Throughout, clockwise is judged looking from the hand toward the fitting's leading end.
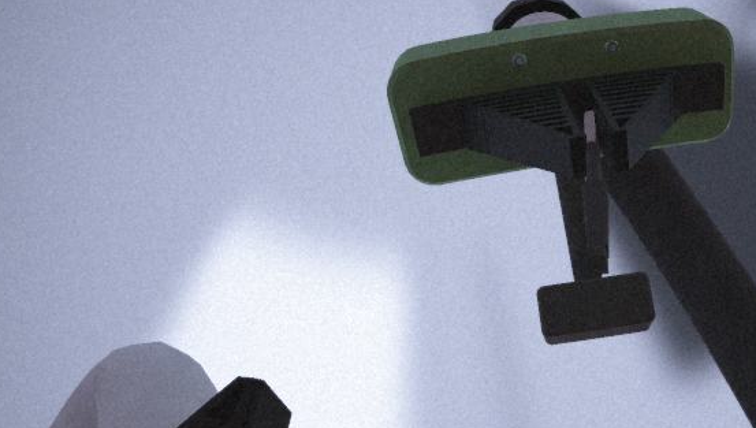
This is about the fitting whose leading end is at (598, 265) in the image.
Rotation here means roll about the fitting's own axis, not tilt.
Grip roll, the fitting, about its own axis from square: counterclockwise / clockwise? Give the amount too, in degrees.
Clockwise, 5°

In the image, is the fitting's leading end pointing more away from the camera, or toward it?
Toward
